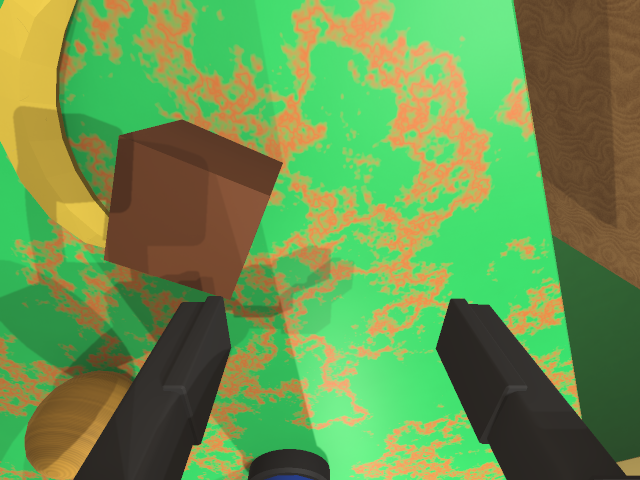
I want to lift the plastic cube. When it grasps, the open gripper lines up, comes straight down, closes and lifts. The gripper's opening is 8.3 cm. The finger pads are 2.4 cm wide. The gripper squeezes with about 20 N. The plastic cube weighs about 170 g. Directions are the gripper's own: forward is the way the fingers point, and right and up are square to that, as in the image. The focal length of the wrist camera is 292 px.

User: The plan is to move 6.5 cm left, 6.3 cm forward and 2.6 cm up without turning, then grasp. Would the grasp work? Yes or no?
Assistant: Yes

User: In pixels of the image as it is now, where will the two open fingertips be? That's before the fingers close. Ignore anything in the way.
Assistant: (128, 199) and (287, 202)

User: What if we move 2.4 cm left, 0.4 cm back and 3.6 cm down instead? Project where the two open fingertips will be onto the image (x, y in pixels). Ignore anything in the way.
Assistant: (178, 393) and (372, 393)

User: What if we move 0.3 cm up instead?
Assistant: (225, 316) and (443, 318)

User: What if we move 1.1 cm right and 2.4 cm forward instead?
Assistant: (266, 285) and (446, 287)

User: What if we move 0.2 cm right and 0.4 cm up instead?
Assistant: (231, 316) and (448, 317)

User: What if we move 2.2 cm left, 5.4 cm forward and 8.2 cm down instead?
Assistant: (230, 357) and (352, 357)

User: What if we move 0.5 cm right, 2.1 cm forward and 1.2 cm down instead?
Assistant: (252, 310) and (429, 312)

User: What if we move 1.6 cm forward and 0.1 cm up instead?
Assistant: (236, 295) and (428, 297)
